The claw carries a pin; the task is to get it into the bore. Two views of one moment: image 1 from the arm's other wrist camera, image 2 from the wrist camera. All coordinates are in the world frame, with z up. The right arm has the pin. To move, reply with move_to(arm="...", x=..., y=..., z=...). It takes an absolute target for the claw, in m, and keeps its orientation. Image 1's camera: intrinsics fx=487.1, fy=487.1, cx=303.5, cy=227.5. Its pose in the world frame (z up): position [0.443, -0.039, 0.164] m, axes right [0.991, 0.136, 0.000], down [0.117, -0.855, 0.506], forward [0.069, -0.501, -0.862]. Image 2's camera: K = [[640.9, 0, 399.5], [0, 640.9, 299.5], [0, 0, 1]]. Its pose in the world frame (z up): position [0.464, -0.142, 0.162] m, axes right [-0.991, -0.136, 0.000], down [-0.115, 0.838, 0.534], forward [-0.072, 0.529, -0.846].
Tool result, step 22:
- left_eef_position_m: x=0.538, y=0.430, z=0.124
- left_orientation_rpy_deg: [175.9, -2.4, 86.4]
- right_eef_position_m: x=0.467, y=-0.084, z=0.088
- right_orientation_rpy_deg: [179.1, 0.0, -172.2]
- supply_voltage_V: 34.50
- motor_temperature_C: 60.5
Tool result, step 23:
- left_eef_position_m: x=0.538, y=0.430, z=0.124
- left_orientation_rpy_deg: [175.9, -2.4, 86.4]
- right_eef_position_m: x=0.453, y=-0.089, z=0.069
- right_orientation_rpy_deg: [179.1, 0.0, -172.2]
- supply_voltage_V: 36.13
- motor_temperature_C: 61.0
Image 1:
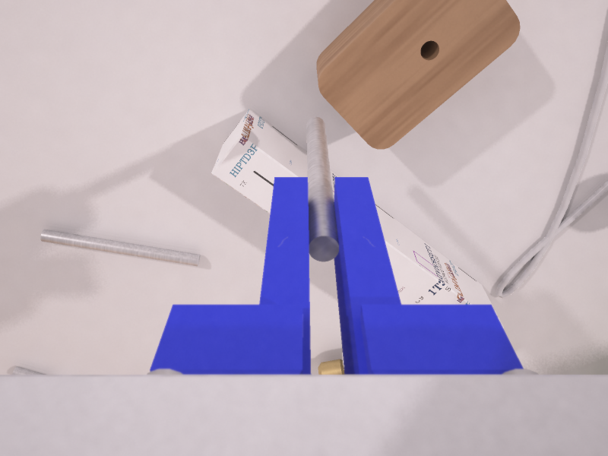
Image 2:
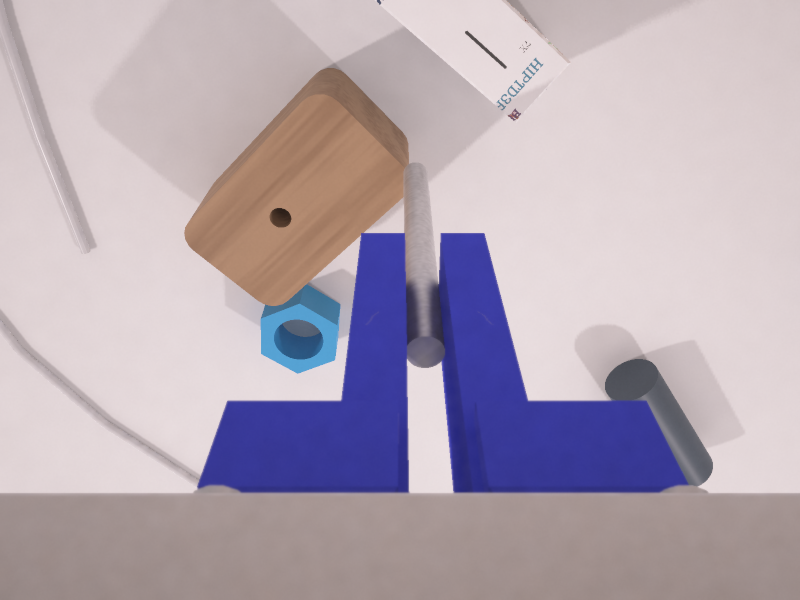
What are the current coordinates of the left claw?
x=0.538, y=0.430, z=0.124

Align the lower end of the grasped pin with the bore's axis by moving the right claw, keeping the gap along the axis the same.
move_to(arm="right", x=0.487, y=-0.065, z=0.069)

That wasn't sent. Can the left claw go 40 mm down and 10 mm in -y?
move_to(arm="left", x=0.538, y=0.420, z=0.084)
